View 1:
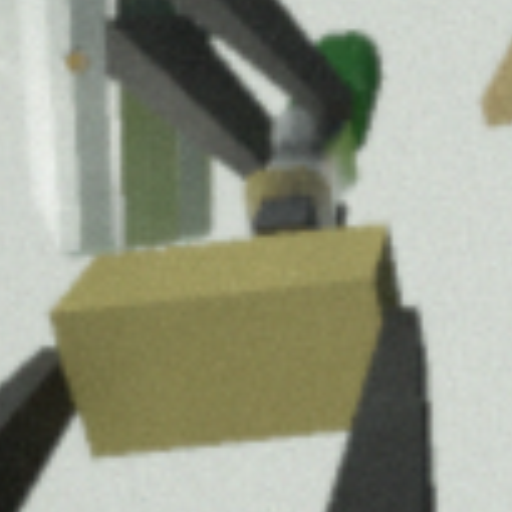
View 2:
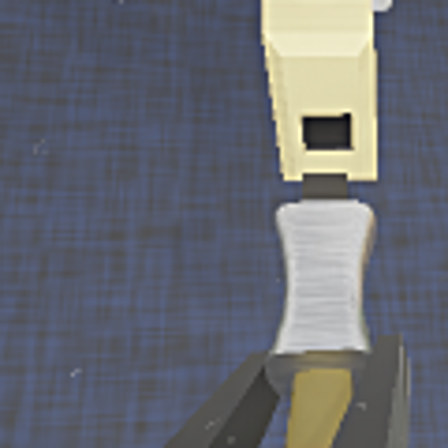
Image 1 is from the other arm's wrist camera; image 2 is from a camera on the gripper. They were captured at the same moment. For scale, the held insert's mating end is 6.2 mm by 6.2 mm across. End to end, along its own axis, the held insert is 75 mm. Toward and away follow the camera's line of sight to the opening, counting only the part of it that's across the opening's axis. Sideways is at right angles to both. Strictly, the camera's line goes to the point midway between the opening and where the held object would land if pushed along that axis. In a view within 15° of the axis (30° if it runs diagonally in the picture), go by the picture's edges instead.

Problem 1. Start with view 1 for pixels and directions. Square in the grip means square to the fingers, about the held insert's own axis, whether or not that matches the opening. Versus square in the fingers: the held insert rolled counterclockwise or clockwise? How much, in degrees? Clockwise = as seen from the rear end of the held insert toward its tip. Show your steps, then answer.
Across its tip, its midline runs from (255, 249) to (309, 244)
Square in the fingers, that would run from (254, 244) to (309, 249)
So it's rolled about 12° clockwise
Answer: Clockwise, 12 deg

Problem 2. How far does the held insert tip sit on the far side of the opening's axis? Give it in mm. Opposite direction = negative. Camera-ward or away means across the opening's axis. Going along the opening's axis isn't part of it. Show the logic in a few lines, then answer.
View 1: tip at (282, 247), opening at (282, 297)
View 2: tip at (326, 187), opening at (327, 132)
Let g be the gap along the axis, d the offset away from view 1's camera, and s the offset to the right in view 1
s ≈ -2.3 mm
In view 1 it looks 5.3 mm out along the axis: 0.45 g - 0.89 d - 0.02 s = 5.3
In view 2 it looks 7.7 mm out along the axis: 0.69 g - 0.42 d + 0.59 s = 7.7
Solving: g = 13.8 mm, d = 1.1 mm
Answer: 1.1

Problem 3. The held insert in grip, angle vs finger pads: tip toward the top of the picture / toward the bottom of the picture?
Up

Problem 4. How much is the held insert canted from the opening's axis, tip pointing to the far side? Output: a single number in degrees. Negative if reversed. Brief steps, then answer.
Tip at (282, 247)
50 mm back along its center line: (331, 111)
If it were straight, that would be at (341, 120)
The difference has a component of 4.0 px to the near side
At about 6.28 px/mm, that's 4.0 / 6.28 = 0.6 mm
Its rear end leans asin(0.6 / 50) = 1° that way, so its tip points to the far side
Answer: 1

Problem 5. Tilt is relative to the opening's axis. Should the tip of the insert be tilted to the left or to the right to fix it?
The tip should be tilted to the left.

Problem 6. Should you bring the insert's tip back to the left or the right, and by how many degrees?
The left, 2°
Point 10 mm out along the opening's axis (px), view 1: (298, 259)
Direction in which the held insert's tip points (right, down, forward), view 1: [0.04, 0.43, -0.90]
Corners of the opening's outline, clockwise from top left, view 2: (302, 116), (349, 115), (351, 148), (306, 149)
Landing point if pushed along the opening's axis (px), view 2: (325, 120)
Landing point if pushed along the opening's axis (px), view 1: (258, 298)
